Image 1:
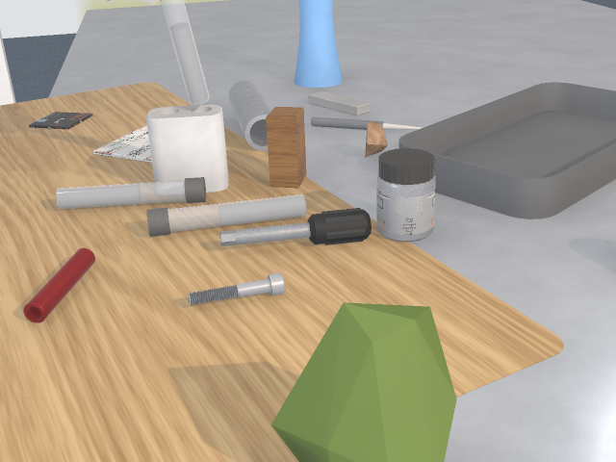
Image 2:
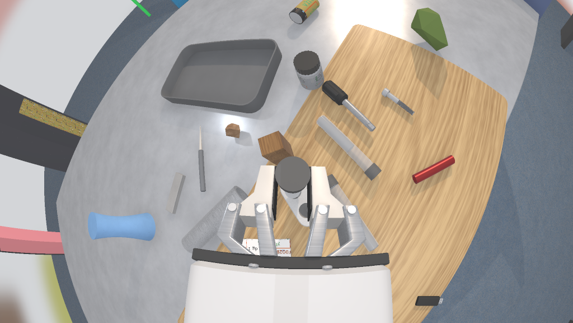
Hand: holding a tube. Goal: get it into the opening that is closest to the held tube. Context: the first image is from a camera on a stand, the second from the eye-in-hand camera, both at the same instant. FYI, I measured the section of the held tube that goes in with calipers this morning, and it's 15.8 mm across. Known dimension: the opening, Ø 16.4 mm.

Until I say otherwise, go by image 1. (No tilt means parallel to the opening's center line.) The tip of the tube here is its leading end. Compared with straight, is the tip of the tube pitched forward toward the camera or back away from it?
The tip is pitched back away from the camera.
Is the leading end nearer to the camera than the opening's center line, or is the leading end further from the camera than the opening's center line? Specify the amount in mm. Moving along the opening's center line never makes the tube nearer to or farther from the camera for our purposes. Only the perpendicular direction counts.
0.1 mm further
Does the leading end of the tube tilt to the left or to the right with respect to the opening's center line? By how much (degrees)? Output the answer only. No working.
8.8° right
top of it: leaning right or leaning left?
left
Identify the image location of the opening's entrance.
[201, 109]
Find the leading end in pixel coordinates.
[200, 100]
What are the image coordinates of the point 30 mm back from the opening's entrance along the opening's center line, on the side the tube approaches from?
[197, 71]
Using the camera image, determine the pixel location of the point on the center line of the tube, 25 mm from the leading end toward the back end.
[191, 71]
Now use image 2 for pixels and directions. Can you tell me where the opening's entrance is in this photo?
[294, 191]
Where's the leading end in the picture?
[292, 191]
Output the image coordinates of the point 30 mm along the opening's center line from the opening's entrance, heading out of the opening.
[286, 188]
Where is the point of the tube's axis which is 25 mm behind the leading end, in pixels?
[292, 188]
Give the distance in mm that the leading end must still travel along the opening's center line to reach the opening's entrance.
6.9 mm
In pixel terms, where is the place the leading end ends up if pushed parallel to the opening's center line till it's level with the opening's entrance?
[293, 191]
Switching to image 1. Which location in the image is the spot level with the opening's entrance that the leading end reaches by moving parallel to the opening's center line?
[200, 109]
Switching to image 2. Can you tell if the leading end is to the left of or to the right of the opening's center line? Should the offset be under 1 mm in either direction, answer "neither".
neither
